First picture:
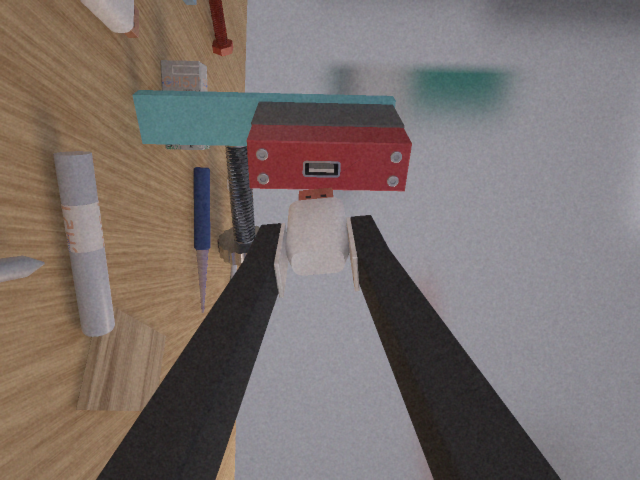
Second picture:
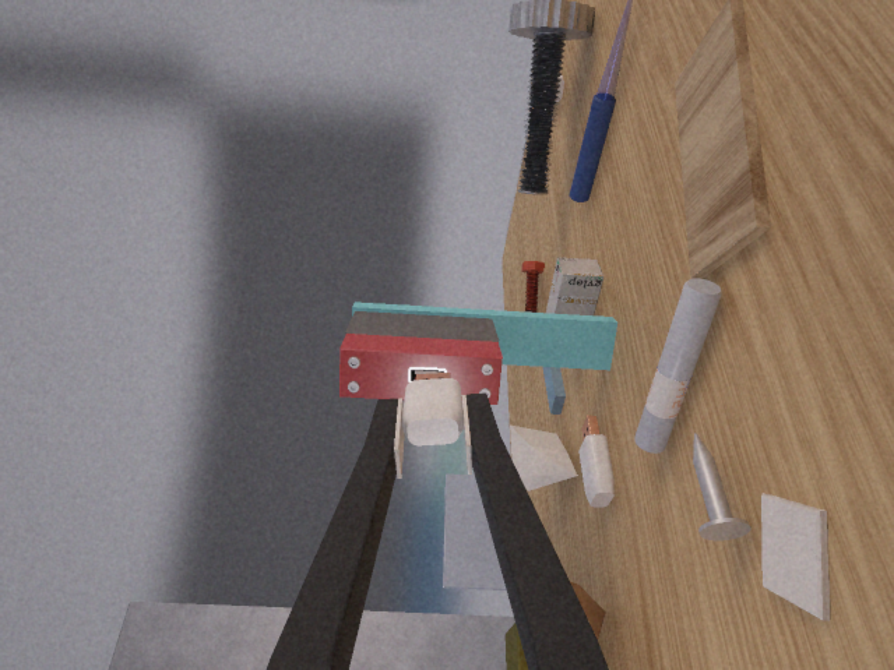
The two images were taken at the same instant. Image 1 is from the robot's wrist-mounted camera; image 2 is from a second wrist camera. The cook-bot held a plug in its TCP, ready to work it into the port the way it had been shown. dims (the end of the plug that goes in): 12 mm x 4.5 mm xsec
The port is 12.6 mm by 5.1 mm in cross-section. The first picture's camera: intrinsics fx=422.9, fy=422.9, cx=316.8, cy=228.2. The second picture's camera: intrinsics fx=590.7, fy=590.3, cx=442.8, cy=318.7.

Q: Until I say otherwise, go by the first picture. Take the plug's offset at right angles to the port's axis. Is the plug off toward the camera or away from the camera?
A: away from the camera
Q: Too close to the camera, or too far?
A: Too far.
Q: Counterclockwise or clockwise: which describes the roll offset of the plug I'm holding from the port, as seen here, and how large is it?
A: Counterclockwise, 7°.
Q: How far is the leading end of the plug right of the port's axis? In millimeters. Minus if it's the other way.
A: -2
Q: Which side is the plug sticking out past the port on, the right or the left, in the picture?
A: left
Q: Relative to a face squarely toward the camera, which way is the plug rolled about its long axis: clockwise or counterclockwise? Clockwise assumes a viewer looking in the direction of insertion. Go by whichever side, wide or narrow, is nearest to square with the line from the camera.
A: counterclockwise
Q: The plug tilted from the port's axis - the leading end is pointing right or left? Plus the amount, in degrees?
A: 0 deg
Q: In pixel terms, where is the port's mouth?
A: (321, 169)
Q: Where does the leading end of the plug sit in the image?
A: (316, 194)
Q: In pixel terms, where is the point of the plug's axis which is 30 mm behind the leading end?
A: (317, 242)
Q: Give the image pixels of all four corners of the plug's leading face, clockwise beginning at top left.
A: (298, 190), (332, 187), (333, 198), (300, 201)
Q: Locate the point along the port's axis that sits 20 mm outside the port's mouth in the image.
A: (322, 194)
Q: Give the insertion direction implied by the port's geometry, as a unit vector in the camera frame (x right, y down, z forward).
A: [-0.01, -0.54, 0.84]
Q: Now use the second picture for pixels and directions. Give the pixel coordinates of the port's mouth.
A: (427, 375)
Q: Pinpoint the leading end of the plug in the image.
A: (433, 378)
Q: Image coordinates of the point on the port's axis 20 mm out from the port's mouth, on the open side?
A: (426, 398)
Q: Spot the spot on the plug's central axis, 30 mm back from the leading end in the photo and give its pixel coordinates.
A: (433, 416)
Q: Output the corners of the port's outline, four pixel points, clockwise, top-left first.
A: (411, 368), (444, 370), (443, 383), (410, 381)
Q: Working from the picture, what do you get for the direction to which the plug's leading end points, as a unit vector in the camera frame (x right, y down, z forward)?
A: [-0.01, -0.29, 0.96]
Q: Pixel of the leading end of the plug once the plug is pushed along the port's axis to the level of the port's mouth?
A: (433, 366)
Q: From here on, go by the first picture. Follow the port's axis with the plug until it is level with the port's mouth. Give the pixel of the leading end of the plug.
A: (315, 178)
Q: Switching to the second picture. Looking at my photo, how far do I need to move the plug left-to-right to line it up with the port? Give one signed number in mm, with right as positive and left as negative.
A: -2 mm
